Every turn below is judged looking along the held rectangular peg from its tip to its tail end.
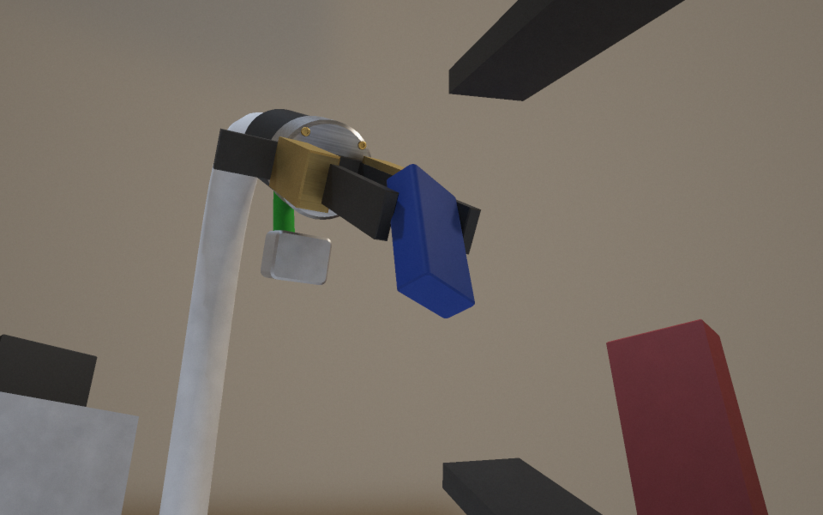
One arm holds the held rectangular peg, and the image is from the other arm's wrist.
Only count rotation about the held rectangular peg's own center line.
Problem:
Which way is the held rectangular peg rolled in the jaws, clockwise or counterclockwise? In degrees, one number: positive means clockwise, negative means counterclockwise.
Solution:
+23.7

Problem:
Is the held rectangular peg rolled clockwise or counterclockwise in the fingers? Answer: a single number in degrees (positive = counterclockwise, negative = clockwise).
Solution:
-23.7
